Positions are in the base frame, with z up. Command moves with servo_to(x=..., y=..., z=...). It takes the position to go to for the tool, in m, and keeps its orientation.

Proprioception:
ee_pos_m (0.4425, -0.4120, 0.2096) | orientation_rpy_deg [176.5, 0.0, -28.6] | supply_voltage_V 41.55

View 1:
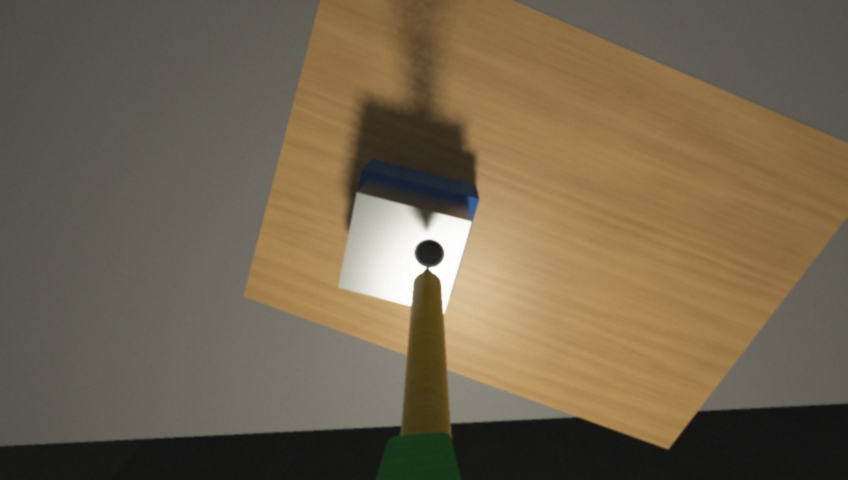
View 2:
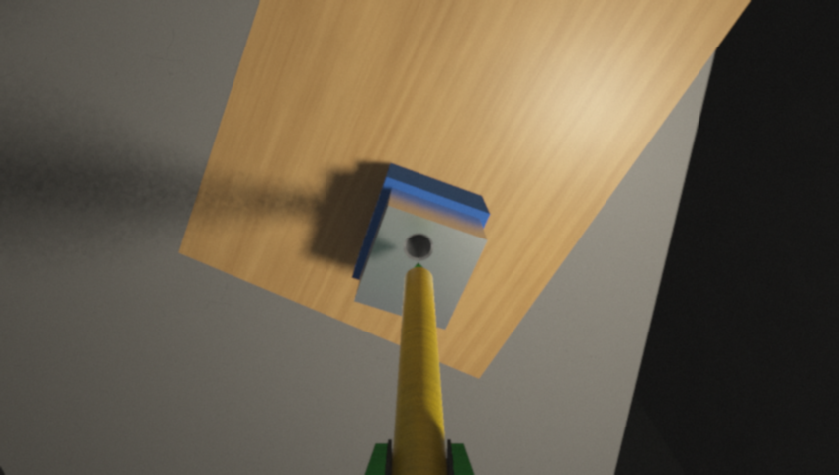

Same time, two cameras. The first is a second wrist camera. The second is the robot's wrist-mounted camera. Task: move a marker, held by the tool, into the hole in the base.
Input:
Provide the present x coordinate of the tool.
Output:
0.4425
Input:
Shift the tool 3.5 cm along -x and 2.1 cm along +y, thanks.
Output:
servo_to(x=0.4075, y=-0.3910, z=0.2096)
